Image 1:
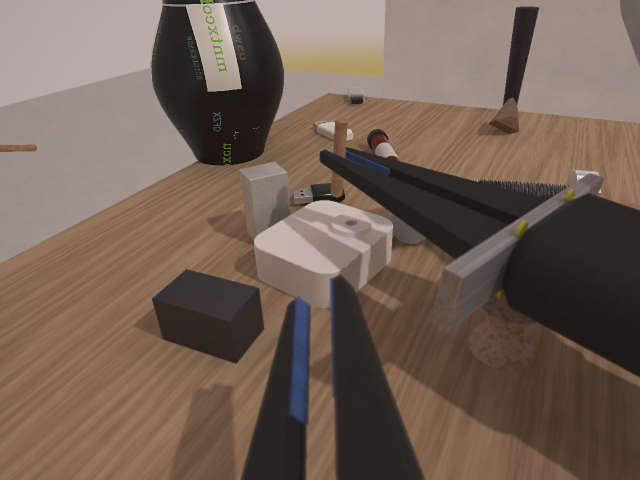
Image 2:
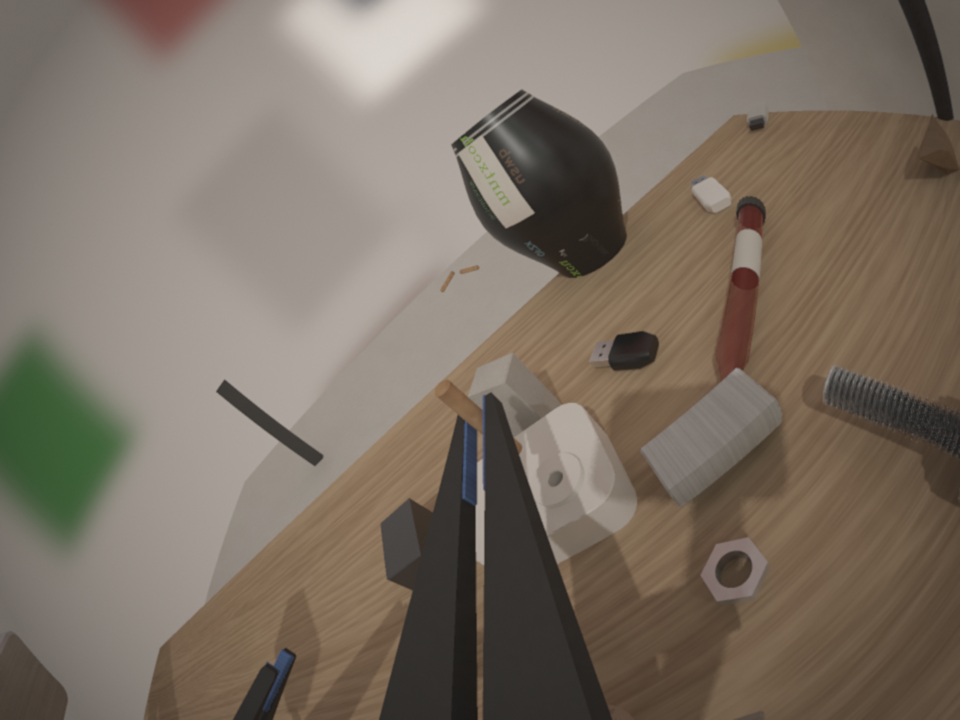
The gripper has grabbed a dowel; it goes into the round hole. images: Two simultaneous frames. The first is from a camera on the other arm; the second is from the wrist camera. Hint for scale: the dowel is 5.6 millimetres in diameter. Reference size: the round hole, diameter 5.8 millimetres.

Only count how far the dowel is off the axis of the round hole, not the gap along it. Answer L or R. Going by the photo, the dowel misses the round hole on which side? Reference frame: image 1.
L
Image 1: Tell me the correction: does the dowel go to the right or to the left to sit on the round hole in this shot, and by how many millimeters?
To the right, 7.0 millimeters
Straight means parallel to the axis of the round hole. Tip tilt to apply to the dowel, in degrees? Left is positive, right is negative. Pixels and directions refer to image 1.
-4°
